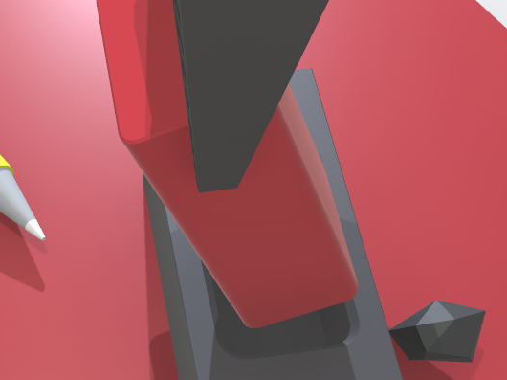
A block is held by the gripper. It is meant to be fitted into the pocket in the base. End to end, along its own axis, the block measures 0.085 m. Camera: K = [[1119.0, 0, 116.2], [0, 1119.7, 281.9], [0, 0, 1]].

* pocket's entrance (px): (274, 270)
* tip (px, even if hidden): (285, 244)
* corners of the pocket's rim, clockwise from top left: (197, 207), (316, 192), (356, 338), (228, 355)
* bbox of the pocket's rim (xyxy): [197, 192, 356, 355]
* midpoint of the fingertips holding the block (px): (196, 91)
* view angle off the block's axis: 32 deg
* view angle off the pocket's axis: 32 deg
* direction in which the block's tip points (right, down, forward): [0.37, 0.45, 0.81]
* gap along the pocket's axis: 12.1 mm
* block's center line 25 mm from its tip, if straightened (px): (295, 187)
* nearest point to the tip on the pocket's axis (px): (278, 245)
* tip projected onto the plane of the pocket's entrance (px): (280, 269)

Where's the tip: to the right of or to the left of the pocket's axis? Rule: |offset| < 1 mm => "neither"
right

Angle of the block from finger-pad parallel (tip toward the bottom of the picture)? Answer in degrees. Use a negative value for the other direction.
+1

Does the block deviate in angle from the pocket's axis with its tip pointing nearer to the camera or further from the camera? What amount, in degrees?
7 deg further

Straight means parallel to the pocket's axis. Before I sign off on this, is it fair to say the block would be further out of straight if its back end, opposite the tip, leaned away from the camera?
No

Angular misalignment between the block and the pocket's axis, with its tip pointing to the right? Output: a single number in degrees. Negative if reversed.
+19

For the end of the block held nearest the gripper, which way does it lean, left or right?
left

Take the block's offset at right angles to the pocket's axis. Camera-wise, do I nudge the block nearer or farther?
nearer

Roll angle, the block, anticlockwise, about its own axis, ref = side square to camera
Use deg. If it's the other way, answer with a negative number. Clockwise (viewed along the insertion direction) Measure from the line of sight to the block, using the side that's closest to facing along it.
-11
